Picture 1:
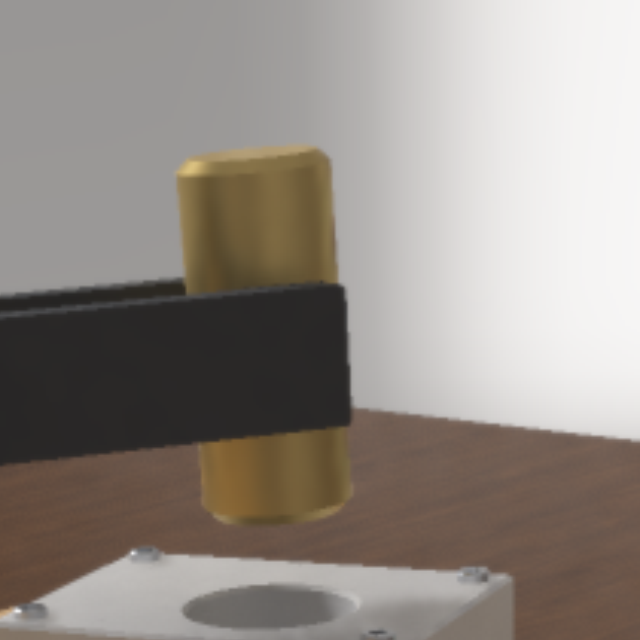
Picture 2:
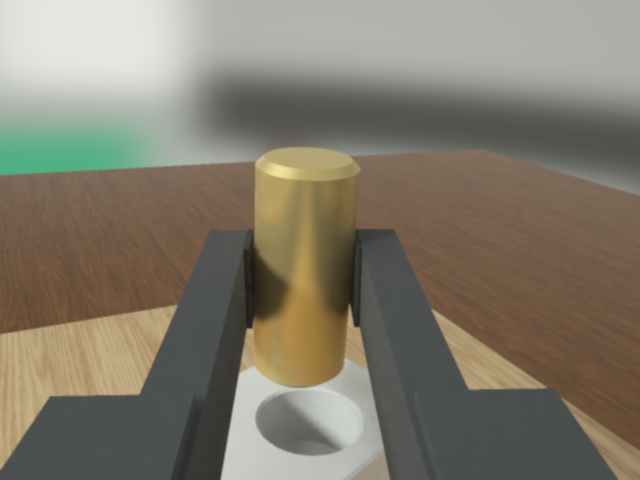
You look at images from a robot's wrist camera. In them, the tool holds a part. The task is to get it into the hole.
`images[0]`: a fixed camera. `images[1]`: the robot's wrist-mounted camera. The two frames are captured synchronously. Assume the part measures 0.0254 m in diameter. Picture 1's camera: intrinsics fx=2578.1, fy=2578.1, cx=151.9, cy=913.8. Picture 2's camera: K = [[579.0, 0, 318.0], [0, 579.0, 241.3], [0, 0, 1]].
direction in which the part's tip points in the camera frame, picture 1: [0.09, 0.93, 0.36]
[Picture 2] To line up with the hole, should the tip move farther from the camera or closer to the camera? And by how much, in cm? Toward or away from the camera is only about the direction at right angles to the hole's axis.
0.32 cm closer
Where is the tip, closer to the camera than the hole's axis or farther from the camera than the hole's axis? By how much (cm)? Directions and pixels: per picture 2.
0.32 cm farther
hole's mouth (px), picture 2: (309, 417)
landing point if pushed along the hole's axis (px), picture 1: (281, 598)
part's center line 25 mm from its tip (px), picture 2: (302, 284)
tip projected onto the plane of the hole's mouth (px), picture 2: (296, 410)
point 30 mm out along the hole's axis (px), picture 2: (316, 324)
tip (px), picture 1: (278, 511)
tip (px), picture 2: (298, 364)
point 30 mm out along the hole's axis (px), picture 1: (263, 430)
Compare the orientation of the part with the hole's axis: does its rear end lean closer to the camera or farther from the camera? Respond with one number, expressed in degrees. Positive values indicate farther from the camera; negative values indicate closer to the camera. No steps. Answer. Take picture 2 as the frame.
-1.8
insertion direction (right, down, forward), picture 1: [0.06, 0.93, 0.36]
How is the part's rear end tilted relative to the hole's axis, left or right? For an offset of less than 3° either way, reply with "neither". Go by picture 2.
neither
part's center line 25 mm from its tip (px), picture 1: (267, 364)
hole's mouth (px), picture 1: (271, 605)
